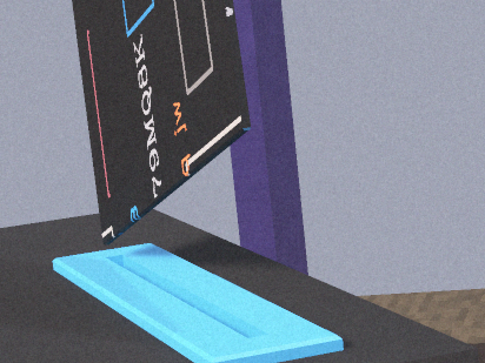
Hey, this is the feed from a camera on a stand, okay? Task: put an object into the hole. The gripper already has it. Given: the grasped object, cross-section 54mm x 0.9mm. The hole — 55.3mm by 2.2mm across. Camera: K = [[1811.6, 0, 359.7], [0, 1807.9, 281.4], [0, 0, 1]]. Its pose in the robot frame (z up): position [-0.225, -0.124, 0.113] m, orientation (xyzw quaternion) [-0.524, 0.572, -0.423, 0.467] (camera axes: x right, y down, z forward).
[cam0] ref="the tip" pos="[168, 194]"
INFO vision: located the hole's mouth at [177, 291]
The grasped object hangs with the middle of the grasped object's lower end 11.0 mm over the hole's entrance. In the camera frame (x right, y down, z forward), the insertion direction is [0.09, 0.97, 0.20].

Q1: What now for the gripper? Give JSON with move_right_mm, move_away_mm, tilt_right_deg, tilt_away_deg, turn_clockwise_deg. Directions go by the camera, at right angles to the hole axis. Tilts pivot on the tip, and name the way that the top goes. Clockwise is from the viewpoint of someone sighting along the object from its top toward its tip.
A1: {"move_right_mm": -0.3, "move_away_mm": 0.0, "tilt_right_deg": 1, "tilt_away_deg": -20, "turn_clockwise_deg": 3}
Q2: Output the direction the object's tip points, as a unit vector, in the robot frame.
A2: [-0.34, -0.06, -0.94]
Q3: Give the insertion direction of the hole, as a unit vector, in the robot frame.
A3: [0.00, 0.00, -1.00]
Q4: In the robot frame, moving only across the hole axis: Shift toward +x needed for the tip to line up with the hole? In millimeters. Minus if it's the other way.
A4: 0.0
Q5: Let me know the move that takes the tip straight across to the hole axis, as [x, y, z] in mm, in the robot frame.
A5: [0.0, 0.3, 0.0]
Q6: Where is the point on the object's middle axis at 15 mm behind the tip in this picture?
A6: [151, 64]
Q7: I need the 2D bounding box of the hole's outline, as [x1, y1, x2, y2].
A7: [105, 254, 268, 337]
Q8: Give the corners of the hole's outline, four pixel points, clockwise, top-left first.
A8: [105, 257], [122, 254], [268, 334], [247, 337]
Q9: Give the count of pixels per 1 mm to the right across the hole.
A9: 9.0
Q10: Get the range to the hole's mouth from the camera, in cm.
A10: 20.4 cm
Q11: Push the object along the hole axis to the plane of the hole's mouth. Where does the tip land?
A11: [179, 291]
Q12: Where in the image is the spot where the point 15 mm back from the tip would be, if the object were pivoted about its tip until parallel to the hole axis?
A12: [153, 59]
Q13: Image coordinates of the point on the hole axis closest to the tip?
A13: [166, 194]
